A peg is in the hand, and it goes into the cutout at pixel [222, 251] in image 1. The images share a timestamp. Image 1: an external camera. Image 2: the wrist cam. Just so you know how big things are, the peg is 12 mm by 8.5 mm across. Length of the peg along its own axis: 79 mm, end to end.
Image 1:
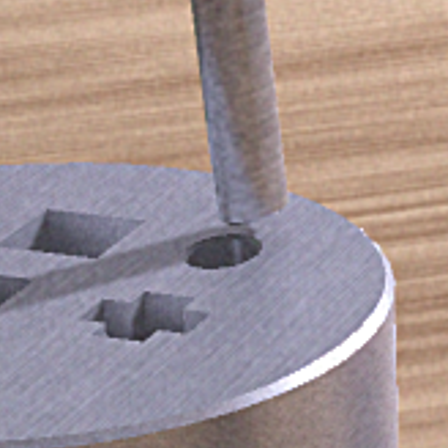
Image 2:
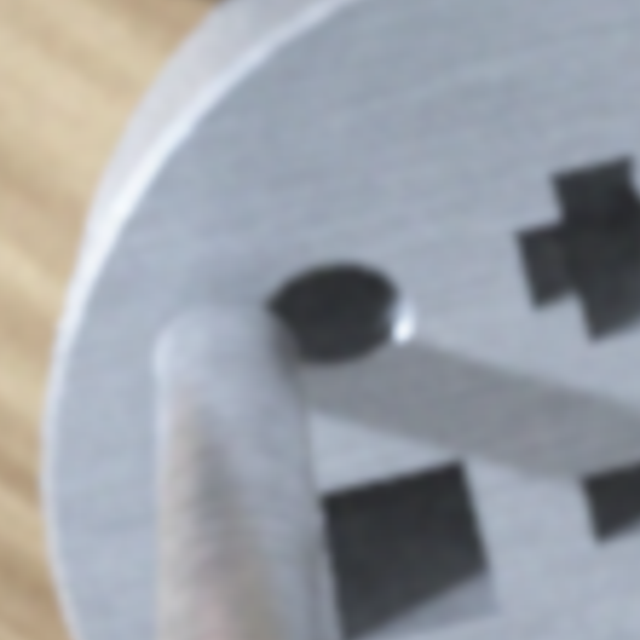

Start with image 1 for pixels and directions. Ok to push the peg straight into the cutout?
No. Tilt the peg's rear end 4 degrees to the right, pivoting on its tip. Twist it 15 degrees anticlockwise, as seen from its rear end. Shift the peg 4.5 mm to the left and 8.3 mm nearer to the camera. Then slide it straight in.
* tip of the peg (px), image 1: (253, 211)
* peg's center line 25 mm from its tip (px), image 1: (232, 38)
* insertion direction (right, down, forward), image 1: [0.05, 0.94, 0.35]
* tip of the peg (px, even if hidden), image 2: (226, 347)
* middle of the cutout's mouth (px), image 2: (334, 318)
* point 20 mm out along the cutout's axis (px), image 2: (341, 397)
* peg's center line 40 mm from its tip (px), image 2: (243, 561)
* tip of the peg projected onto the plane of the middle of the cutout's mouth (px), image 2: (227, 338)
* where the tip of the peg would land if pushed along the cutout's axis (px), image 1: (254, 228)
